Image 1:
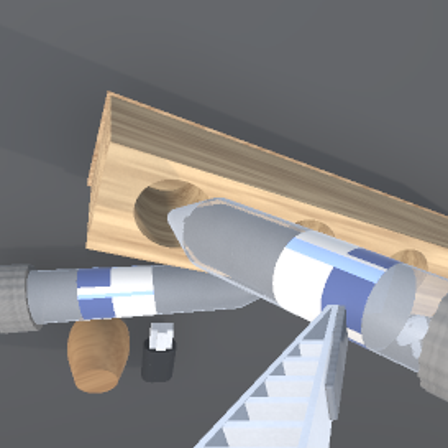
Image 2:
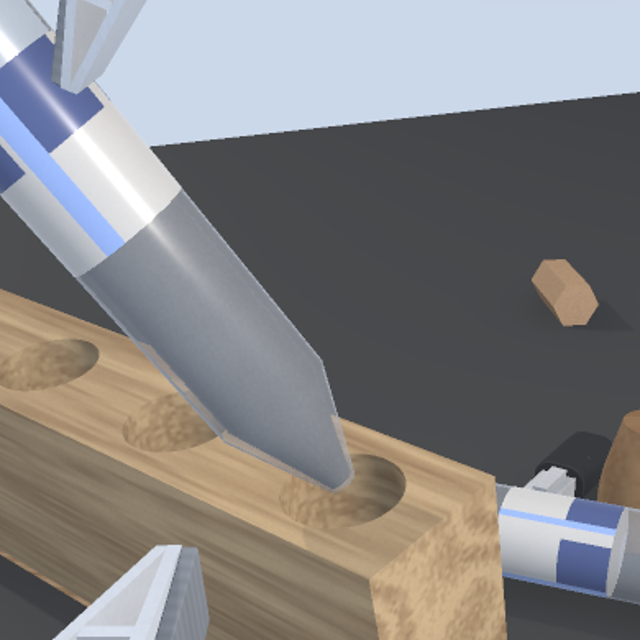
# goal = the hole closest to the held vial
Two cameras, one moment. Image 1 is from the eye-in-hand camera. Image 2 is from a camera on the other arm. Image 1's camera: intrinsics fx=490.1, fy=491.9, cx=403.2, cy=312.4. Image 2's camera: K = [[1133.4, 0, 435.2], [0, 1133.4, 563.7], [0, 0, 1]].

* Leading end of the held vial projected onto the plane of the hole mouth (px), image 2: (343, 489)
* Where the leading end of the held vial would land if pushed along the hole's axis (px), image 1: (175, 215)
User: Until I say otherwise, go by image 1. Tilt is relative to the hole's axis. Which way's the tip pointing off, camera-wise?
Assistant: Away from the camera.
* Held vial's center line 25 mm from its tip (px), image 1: (220, 236)
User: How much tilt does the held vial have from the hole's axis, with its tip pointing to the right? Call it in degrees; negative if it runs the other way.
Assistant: -30
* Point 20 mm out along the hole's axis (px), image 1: (181, 239)
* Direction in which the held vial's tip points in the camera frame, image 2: [0.58, 0.68, 0.45]
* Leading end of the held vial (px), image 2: (342, 482)
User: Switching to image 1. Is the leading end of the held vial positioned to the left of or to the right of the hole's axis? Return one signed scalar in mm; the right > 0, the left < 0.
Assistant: 0
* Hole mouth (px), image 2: (342, 489)
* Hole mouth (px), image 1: (175, 215)
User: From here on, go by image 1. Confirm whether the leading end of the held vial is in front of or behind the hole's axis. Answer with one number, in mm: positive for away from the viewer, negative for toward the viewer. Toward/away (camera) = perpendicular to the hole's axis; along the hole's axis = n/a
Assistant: 0
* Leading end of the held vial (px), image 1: (175, 217)
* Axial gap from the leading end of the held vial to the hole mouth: 2 mm
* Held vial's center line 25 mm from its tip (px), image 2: (265, 392)
